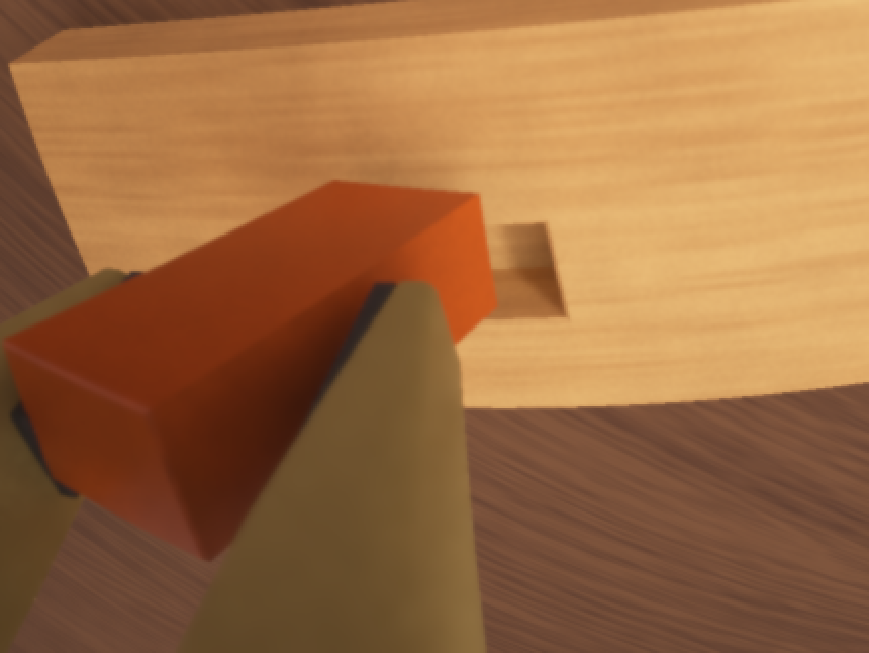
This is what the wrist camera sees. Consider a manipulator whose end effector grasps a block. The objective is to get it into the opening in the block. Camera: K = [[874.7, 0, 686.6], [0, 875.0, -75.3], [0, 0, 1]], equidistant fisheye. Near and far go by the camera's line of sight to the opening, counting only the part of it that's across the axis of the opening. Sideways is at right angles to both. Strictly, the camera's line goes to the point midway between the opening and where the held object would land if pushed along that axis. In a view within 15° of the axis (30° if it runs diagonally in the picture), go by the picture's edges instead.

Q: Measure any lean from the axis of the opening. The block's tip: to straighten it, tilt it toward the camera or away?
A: Toward, by 3°.

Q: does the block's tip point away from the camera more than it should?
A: yes

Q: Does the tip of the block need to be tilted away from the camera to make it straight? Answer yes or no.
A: no

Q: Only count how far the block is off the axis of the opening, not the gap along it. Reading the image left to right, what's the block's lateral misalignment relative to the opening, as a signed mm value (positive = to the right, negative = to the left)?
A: -8.1 mm

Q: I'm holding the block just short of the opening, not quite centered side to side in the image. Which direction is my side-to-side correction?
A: Rightward.

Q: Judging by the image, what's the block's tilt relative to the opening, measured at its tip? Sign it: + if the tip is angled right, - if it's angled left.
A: 19°

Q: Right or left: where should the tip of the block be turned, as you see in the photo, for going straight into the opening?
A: left

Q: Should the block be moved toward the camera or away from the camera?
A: away from the camera
